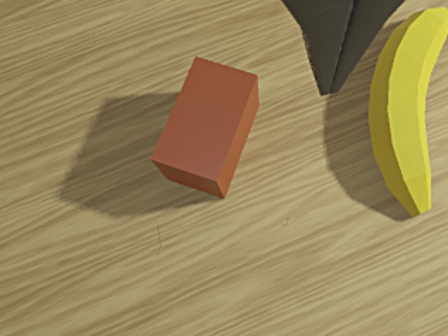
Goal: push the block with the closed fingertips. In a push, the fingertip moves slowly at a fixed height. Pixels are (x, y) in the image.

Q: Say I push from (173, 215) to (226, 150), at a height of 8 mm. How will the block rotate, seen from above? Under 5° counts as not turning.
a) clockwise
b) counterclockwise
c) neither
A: b

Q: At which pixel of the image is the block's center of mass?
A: (210, 129)

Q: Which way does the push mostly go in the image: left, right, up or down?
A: up
